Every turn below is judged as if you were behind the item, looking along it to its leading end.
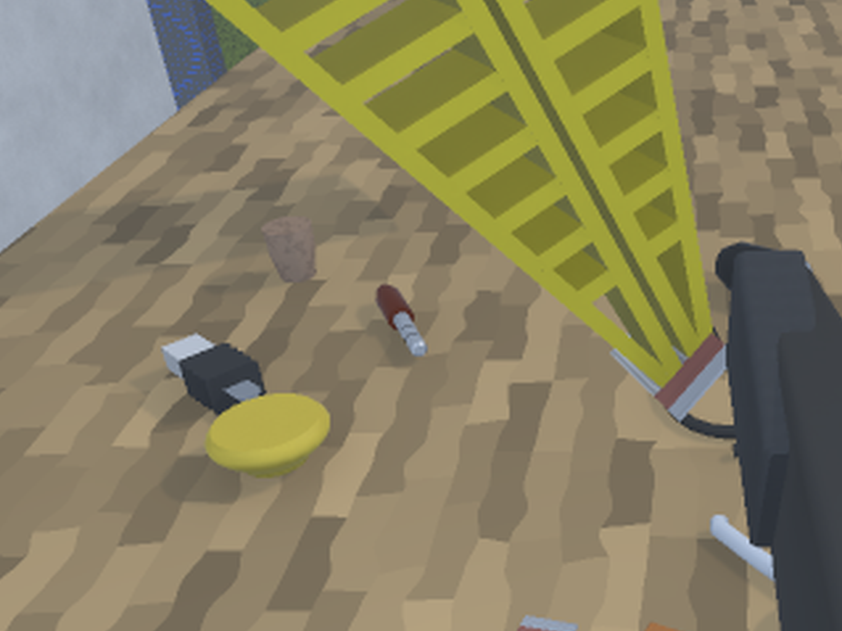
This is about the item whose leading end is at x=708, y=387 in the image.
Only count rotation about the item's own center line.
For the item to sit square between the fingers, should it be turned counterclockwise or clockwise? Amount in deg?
16° counterclockwise
